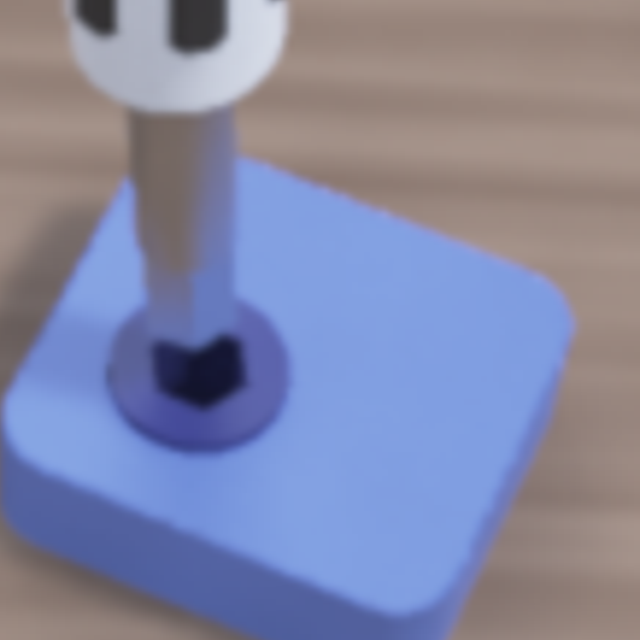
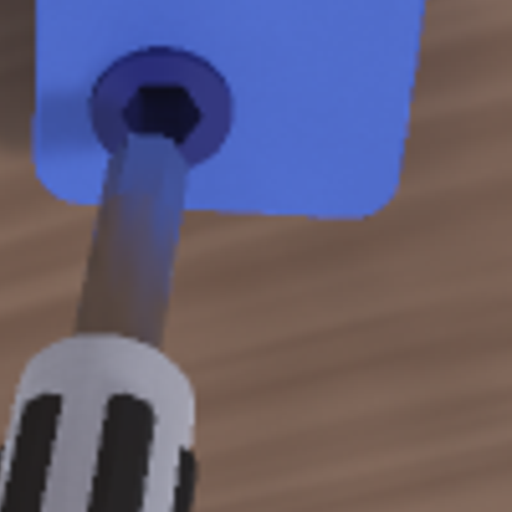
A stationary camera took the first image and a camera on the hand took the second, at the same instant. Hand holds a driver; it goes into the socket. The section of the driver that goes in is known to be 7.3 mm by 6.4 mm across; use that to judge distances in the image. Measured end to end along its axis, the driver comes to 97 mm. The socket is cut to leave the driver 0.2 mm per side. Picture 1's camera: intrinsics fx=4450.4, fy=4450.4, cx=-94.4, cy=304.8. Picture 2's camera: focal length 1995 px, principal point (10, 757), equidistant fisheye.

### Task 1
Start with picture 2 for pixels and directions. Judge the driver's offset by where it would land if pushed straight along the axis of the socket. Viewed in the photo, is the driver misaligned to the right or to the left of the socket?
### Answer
Left
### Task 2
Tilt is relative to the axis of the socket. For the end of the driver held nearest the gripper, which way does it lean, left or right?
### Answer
left
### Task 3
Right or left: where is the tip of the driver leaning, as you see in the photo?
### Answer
right
